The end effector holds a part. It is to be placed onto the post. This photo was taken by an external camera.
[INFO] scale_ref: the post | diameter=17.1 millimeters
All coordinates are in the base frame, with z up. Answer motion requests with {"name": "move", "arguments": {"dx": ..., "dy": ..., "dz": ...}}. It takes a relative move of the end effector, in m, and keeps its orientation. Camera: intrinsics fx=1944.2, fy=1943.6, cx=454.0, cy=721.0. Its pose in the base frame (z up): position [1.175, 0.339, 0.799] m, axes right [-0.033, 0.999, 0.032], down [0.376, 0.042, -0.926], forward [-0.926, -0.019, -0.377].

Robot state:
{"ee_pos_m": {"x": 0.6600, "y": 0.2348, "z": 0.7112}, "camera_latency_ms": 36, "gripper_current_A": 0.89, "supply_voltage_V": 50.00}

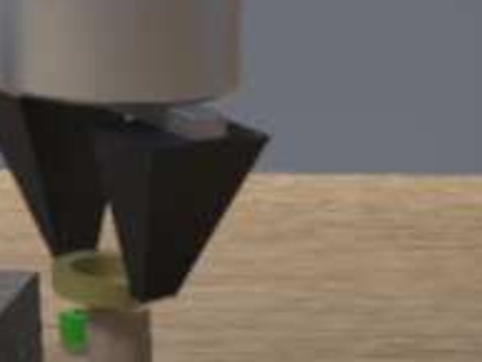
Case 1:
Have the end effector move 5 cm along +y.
{"name": "move", "arguments": {"dx": 0.0000, "dy": 0.0500, "dz": 0.0000}}
